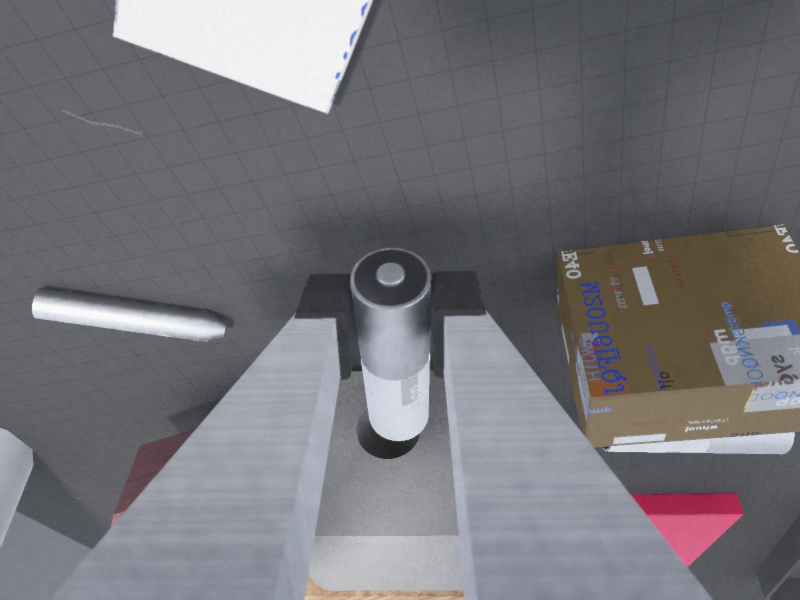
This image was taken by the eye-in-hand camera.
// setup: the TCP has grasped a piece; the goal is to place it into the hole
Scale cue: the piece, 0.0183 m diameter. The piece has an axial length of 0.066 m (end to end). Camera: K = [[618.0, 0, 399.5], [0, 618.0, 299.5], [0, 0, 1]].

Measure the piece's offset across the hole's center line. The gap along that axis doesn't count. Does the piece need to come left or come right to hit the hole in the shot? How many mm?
Left, 4 mm
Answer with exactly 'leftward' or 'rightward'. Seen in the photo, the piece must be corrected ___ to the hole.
leftward
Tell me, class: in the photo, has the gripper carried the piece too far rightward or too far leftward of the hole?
It has carried it too far rightward.
